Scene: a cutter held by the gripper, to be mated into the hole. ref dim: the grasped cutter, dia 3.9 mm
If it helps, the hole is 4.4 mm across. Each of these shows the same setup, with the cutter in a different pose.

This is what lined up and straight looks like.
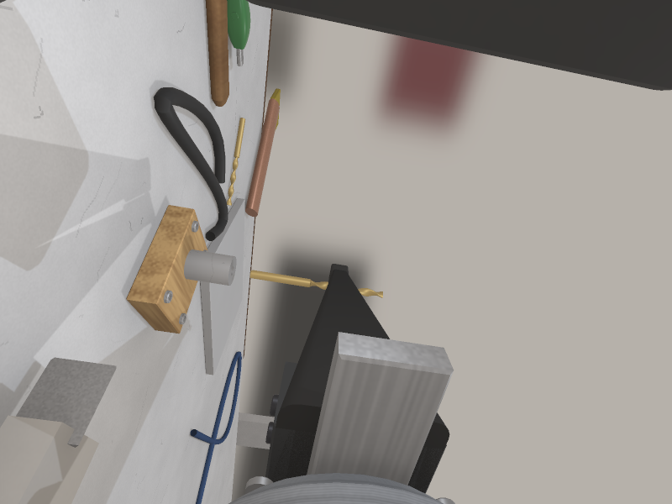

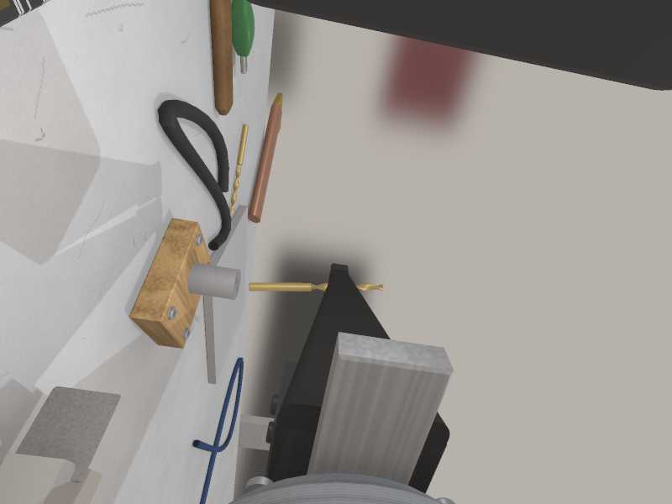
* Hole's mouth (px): (237, 284)

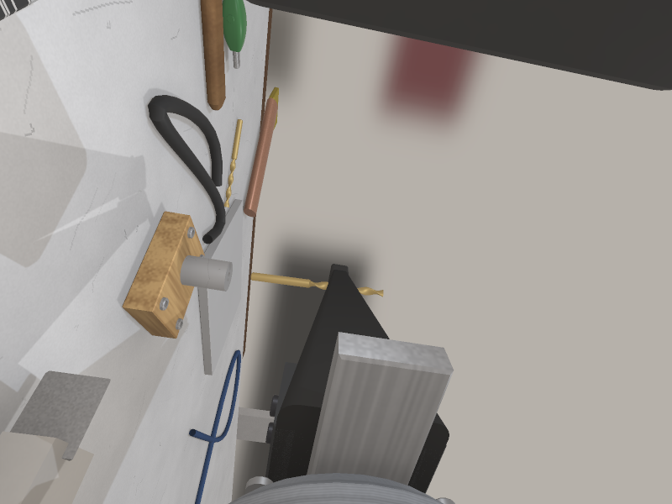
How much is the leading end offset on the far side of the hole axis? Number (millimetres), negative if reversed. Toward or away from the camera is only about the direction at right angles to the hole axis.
3.6
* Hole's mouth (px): (228, 276)

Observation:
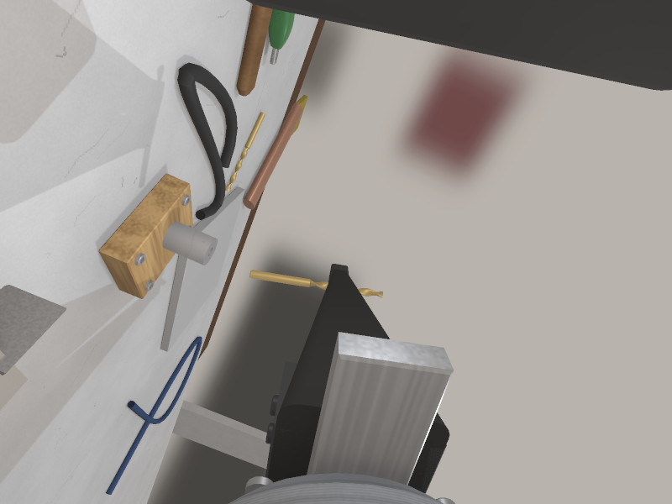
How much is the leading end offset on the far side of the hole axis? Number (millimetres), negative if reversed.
-3.1
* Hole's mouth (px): (210, 251)

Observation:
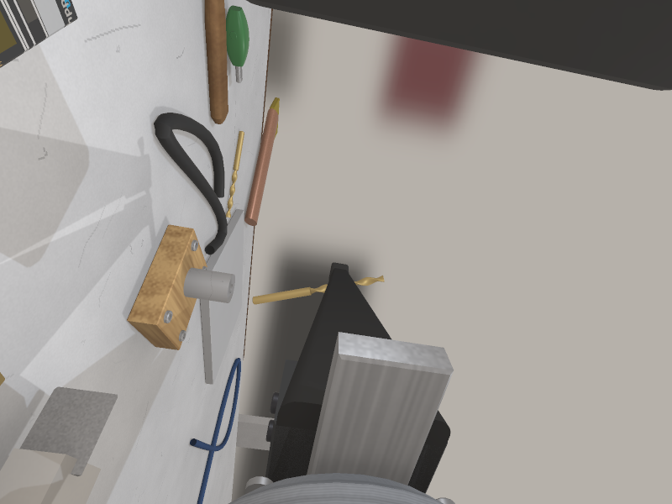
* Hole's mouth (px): (231, 288)

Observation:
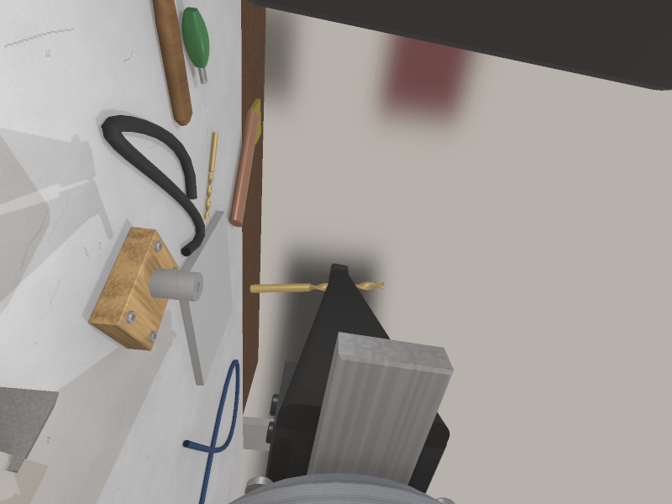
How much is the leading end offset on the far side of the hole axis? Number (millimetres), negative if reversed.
-1.8
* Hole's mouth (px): (198, 287)

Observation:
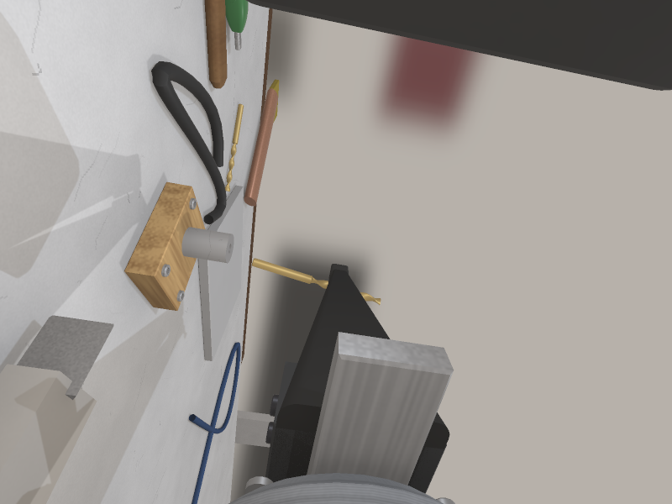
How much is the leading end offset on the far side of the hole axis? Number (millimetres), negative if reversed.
-4.2
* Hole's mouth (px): (229, 248)

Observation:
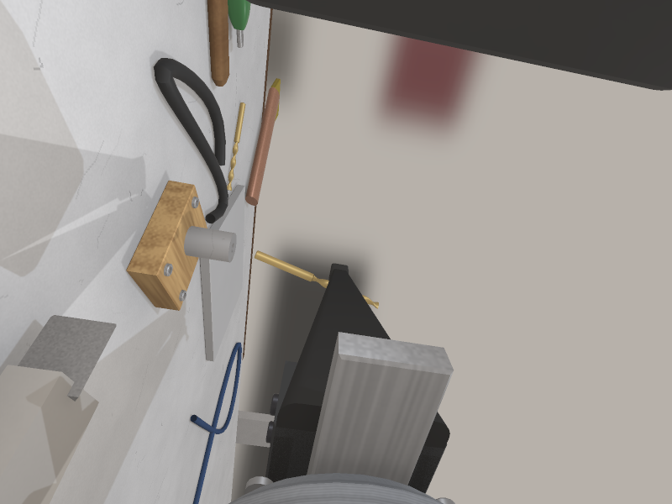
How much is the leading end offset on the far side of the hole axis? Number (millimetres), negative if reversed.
-4.1
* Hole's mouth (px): (232, 247)
